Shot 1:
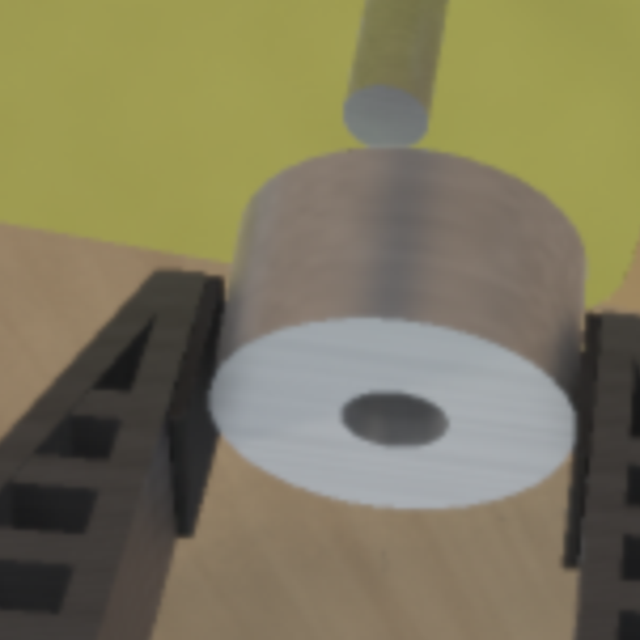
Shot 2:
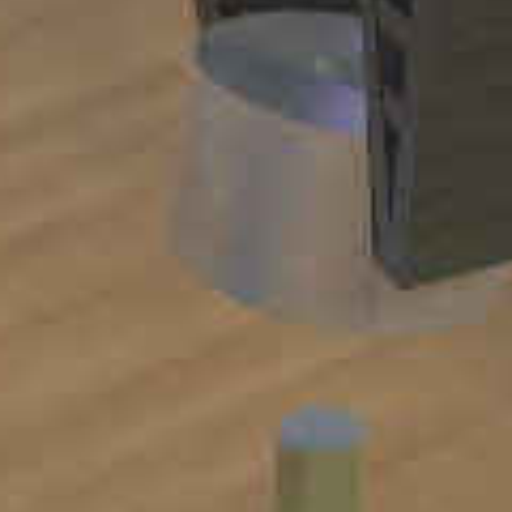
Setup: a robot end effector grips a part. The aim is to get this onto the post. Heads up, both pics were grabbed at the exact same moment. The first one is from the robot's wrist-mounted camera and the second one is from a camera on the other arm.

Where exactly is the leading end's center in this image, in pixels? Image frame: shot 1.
(414, 251)

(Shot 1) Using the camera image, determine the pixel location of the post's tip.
(385, 118)

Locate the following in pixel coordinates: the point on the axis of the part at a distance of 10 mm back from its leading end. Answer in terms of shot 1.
(400, 369)

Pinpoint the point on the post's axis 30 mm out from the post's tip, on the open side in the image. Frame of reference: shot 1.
(329, 421)

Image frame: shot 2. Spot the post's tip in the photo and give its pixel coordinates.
(319, 429)

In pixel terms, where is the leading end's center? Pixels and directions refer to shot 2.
(333, 262)

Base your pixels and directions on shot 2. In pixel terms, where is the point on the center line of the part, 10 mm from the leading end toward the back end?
(358, 130)

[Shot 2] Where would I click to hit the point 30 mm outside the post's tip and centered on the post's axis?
(327, 41)

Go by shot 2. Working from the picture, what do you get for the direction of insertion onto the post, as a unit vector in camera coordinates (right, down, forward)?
[0.00, 0.85, 0.53]

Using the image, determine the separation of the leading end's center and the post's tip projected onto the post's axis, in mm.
11 mm

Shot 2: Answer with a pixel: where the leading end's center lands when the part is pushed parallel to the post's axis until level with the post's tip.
(330, 400)

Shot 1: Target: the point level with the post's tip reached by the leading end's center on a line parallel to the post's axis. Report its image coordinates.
(431, 146)

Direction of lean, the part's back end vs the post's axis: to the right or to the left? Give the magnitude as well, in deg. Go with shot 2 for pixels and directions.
Right, 8.7°

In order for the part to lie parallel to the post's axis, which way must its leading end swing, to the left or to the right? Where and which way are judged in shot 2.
Right

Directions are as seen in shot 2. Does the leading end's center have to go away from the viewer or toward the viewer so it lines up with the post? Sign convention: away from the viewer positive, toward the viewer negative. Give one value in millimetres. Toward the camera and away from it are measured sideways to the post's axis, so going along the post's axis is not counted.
-4

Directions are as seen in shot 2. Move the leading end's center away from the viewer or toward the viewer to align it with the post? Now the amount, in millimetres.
Toward, 4 mm

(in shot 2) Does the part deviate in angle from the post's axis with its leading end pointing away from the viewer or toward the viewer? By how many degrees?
Toward, 4.9°

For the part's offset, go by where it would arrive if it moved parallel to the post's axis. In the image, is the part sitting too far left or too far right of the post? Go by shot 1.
Right
